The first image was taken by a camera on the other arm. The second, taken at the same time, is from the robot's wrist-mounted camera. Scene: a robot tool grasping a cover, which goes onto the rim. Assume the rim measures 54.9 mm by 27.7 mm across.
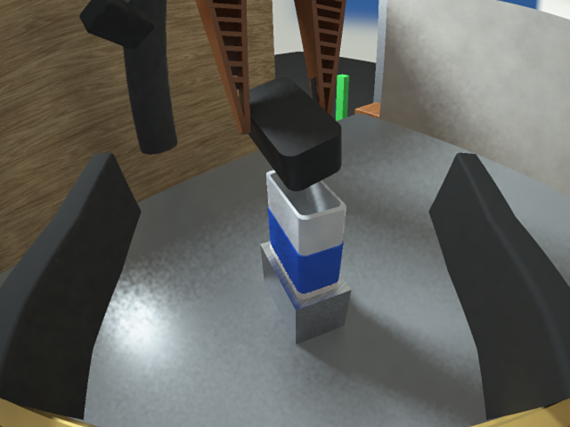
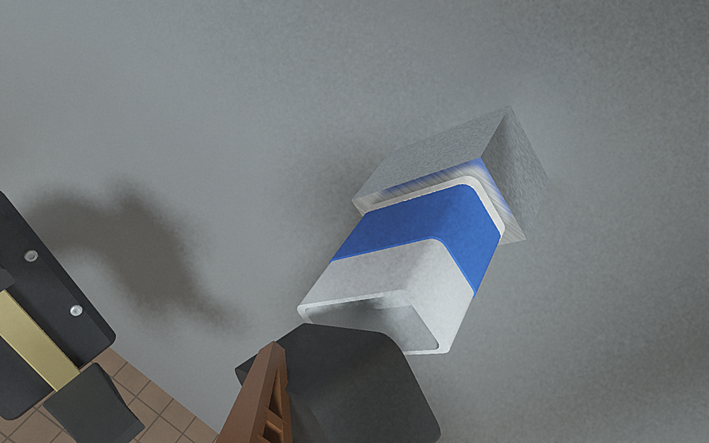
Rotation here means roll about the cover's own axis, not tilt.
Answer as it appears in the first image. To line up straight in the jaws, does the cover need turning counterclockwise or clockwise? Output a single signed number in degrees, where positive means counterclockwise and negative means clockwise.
-11
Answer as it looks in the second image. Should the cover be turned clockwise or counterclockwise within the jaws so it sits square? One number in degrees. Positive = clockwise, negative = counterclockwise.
+11
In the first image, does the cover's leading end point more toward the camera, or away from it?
away
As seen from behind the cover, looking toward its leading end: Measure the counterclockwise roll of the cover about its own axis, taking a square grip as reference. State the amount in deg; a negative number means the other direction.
+11
